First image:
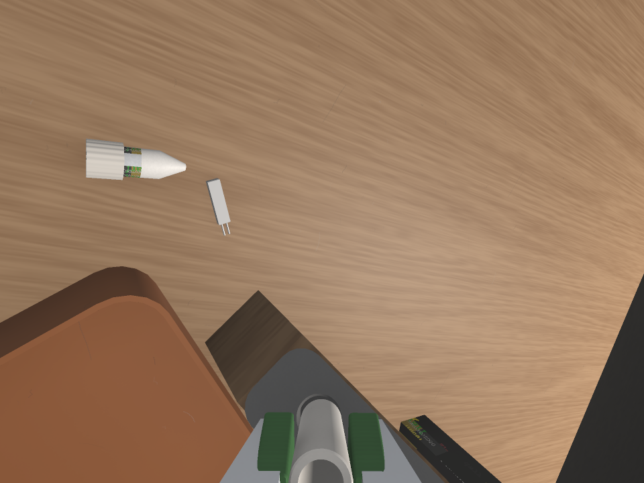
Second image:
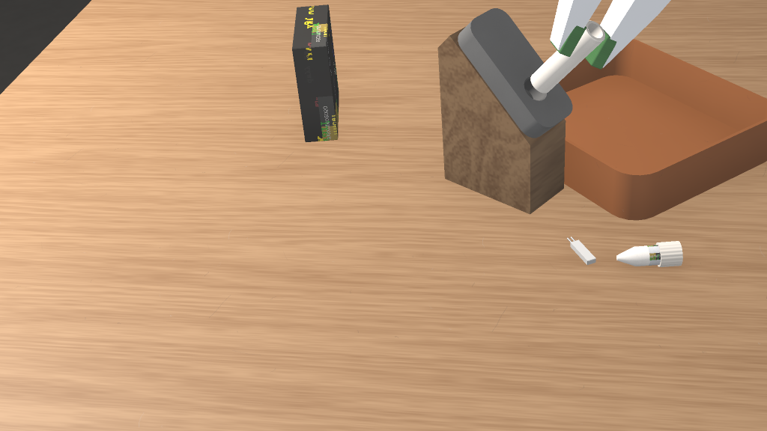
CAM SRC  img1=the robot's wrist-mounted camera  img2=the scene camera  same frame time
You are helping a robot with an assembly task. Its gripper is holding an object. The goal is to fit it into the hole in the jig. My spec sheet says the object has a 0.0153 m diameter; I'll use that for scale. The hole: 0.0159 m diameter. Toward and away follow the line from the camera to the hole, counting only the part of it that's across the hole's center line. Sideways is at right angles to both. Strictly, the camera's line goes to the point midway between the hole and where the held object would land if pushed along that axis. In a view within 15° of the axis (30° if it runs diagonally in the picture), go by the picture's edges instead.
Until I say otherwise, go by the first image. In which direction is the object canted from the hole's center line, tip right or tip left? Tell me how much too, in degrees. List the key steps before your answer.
Tip at (321, 420)
50 mm back along its center line: (320, 471)
If it were straight, that would be at (321, 451)
The difference has a component of 0.7 px left
At about 3.91 px/mm, that's 0.7 / 3.91 = 0.2 mm
Its tail end leans asin(0.2 / 50) = 0° that way
So: 0°
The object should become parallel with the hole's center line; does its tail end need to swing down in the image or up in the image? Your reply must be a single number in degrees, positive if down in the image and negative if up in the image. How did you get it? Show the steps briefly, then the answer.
Tip at (321, 420)
50 mm back along its center line: (320, 471)
If it were straight, that would be at (321, 451)
The difference has a component of 19.8 px down in the image
At about 4.33 px/mm, that's 19.8 / 4.33 = 4.6 mm
Its tail end leans asin(4.6 / 50) = 5° that way, so its tip points up in the image
So: -5
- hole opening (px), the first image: (318, 417)
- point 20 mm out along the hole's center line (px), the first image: (318, 426)
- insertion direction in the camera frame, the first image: [0.00, 0.26, 0.96]
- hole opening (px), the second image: (535, 88)
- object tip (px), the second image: (540, 83)
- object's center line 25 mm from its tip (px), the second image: (563, 61)
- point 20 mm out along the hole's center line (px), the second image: (553, 74)
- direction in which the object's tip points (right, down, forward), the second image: [-0.45, 0.45, 0.78]
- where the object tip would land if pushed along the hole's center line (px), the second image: (534, 88)
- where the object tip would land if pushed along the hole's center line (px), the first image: (321, 417)
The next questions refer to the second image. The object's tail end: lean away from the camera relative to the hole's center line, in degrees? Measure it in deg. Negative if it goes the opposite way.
4
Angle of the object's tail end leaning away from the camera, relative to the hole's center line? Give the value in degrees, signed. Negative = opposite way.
4
